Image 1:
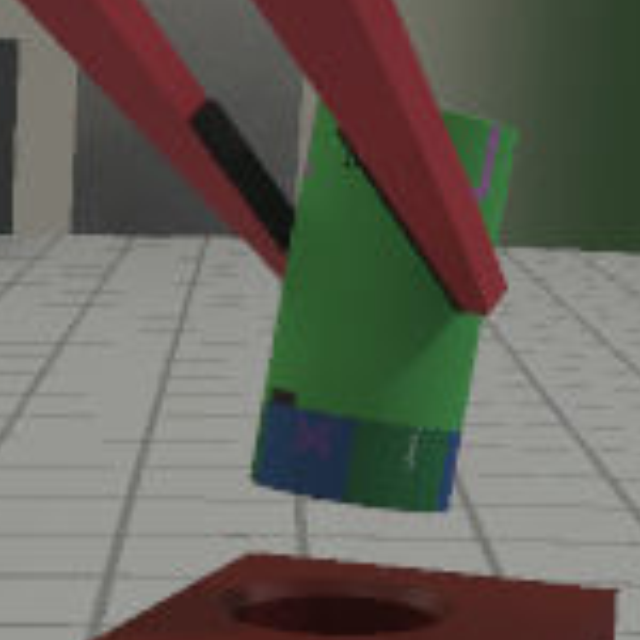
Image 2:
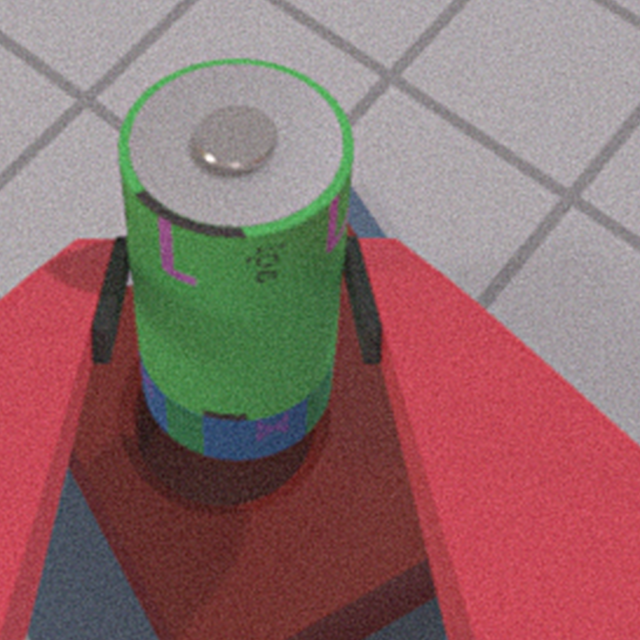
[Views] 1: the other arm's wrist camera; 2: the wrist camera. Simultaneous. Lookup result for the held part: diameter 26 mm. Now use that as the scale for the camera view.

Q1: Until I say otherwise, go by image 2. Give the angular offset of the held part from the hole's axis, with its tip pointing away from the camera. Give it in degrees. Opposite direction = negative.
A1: -10
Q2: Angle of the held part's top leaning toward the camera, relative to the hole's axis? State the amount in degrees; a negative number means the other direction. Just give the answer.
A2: -10
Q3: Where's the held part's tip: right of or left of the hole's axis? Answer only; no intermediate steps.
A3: right
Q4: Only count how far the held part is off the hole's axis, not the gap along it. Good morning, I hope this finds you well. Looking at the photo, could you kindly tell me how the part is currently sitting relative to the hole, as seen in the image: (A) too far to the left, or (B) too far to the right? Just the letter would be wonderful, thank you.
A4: B
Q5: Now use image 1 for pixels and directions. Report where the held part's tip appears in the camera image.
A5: [348, 497]
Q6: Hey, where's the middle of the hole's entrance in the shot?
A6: [336, 605]
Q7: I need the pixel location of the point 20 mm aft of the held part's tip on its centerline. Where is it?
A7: [375, 343]
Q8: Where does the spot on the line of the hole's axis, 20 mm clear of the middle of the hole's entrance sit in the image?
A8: [341, 454]
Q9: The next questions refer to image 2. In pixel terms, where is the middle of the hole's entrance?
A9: [224, 411]
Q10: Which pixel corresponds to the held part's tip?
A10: [237, 377]
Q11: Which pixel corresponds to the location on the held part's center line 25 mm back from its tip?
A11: [236, 272]
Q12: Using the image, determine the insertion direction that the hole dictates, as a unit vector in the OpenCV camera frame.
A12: [0.00, 0.45, 0.89]
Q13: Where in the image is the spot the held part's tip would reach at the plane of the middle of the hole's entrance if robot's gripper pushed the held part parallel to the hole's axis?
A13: [237, 413]
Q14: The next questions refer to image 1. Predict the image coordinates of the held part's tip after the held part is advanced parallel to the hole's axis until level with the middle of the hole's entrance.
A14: [344, 608]
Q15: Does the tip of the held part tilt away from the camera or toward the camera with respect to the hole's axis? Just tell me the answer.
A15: toward
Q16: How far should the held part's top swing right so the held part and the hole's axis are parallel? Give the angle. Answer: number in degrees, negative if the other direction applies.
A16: -7
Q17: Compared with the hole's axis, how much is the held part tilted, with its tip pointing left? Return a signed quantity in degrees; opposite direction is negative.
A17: 7
